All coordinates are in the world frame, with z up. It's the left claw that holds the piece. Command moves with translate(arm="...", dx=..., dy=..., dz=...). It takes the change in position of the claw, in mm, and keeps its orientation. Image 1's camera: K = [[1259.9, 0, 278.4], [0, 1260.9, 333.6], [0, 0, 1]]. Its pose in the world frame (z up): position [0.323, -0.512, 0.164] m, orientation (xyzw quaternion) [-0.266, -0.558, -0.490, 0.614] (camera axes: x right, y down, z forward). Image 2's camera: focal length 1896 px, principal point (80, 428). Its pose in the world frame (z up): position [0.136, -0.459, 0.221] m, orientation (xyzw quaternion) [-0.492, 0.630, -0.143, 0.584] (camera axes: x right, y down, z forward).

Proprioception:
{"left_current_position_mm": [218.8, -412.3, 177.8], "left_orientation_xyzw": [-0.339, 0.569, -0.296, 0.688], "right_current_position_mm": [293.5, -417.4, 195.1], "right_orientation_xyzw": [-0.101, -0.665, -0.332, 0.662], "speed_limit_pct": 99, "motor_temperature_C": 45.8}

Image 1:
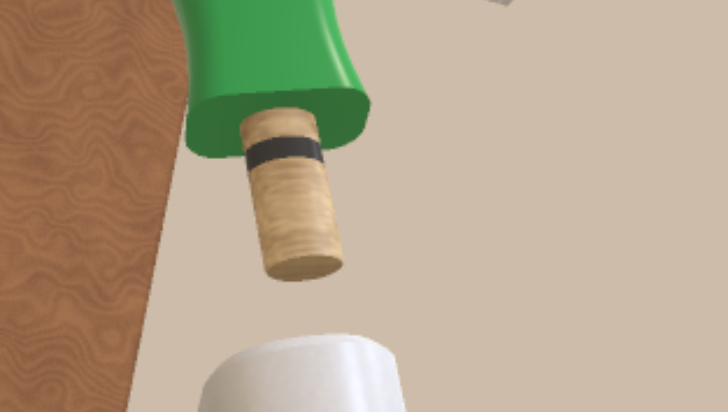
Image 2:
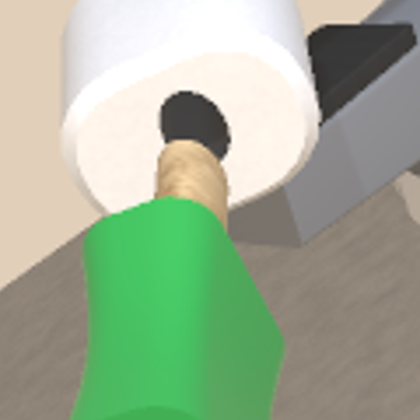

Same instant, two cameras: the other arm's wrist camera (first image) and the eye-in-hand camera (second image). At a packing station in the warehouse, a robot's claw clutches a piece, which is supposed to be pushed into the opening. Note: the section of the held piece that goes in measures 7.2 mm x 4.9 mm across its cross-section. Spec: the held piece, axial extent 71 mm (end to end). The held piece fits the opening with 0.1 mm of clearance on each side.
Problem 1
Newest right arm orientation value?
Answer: [-0.101, -0.665, -0.332, 0.662]

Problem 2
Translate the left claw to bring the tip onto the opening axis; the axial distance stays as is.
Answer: translate(arm="left", dx=0.5, dy=0.5, dz=-1.6)

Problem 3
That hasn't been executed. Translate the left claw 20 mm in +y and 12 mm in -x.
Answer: translate(arm="left", dx=-12.0, dy=20.0, dz=0.0)
